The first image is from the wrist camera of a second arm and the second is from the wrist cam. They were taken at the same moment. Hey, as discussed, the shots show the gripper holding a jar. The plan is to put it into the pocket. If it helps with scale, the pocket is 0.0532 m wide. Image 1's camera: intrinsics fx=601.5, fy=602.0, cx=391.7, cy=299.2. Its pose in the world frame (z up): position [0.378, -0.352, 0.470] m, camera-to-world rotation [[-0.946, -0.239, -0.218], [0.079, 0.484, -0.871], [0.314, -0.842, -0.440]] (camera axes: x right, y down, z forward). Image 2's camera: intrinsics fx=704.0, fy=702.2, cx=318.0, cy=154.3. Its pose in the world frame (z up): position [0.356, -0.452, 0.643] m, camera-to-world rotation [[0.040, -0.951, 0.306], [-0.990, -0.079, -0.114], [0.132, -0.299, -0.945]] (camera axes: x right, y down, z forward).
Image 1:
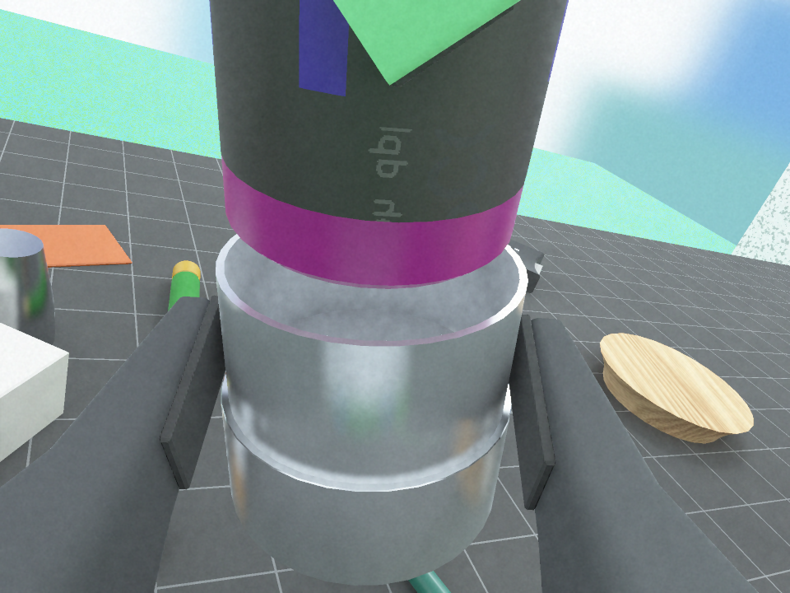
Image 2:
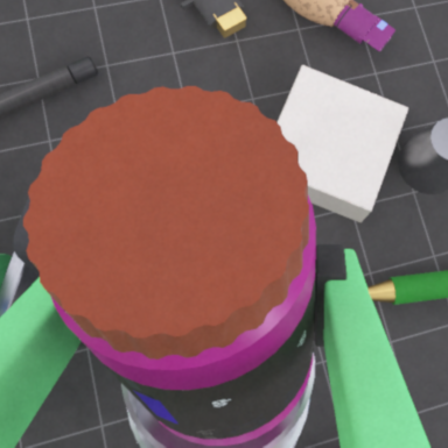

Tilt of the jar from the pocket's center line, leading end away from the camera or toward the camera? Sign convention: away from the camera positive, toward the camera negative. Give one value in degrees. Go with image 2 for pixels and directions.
1

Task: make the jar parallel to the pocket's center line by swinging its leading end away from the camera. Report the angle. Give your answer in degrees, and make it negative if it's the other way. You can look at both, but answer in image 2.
-1

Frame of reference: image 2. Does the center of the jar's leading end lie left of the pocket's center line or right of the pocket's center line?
Right

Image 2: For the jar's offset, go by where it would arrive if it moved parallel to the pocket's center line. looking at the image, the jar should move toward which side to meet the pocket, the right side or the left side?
the left side

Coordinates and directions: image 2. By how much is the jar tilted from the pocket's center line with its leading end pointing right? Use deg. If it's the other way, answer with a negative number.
6

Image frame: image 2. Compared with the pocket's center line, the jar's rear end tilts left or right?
Left
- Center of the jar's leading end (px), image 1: x=370, y=214
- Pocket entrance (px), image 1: x=373, y=259
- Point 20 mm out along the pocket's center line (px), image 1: x=378, y=151
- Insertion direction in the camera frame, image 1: [-0.05, 0.86, 0.50]
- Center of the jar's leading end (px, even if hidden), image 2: x=225, y=352
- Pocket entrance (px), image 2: x=219, y=363
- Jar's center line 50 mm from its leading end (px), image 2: x=202, y=290
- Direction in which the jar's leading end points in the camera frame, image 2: [-0.01, 0.52, 0.86]
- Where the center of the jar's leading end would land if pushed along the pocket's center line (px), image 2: x=225, y=361
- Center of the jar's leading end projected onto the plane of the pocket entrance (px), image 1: x=369, y=255
